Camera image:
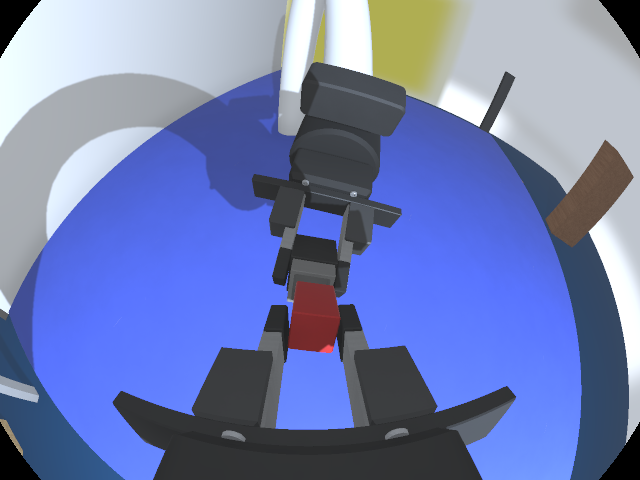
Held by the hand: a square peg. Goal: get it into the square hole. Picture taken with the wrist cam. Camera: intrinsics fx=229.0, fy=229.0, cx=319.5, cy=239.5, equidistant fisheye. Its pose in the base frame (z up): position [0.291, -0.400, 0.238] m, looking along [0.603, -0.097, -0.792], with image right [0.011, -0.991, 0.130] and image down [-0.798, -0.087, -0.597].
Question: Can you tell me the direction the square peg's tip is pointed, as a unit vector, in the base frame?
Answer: [0.77, -0.04, -0.64]
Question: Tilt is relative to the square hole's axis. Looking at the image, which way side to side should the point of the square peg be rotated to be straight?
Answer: Right
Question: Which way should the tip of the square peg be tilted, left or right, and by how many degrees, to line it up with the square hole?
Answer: Right, 2 degrees
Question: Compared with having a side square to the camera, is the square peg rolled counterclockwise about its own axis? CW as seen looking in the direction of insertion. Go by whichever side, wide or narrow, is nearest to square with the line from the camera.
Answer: no
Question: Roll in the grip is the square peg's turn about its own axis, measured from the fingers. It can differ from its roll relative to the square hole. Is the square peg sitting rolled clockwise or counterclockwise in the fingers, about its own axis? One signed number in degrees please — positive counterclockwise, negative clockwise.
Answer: -9
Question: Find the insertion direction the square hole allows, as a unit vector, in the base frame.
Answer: [0.91, -0.06, -0.40]
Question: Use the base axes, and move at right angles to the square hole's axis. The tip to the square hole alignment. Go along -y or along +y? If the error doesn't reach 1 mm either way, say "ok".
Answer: +y
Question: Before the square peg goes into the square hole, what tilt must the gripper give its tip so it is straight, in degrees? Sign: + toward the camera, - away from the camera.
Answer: +16°
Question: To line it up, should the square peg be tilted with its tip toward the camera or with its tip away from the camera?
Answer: Tilt it 16° with its tip toward the camera.
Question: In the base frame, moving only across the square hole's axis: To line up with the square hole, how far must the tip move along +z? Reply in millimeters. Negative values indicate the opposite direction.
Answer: -0.6
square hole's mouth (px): [309, 290]
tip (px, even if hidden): [312, 299]
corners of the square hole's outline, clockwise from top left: [294, 273], [331, 279], [324, 304], [290, 299]
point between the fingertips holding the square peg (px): [312, 321]
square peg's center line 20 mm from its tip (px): [312, 319]
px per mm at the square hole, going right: 1.8
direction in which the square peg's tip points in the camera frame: [-0.03, -0.23, 0.97]
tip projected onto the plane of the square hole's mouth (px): [313, 289]
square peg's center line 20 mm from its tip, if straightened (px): [311, 328]
